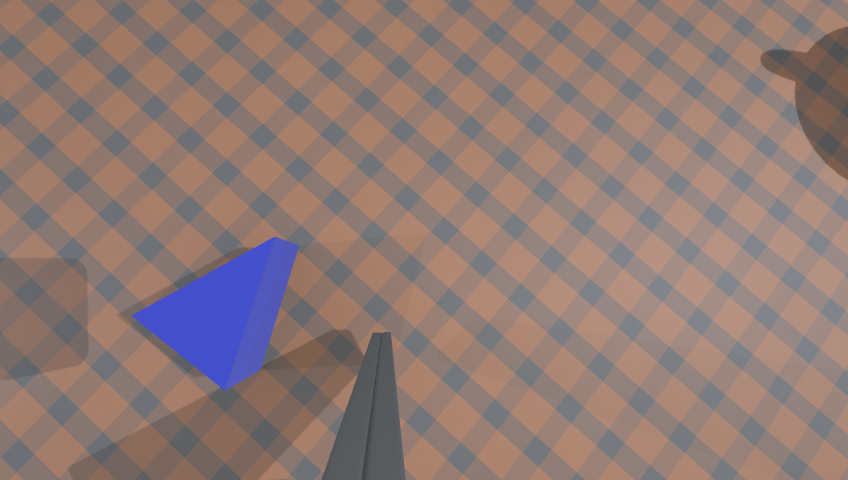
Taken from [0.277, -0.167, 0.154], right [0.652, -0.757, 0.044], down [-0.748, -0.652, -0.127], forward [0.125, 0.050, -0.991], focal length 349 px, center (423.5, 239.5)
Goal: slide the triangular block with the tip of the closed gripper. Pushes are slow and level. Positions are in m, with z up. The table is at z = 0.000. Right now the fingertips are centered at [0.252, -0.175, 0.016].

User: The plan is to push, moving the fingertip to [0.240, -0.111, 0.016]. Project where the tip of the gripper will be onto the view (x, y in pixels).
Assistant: [236, 264]

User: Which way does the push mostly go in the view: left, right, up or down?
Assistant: left

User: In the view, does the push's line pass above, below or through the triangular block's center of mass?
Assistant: Above it

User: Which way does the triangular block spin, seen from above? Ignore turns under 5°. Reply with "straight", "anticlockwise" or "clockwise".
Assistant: anticlockwise
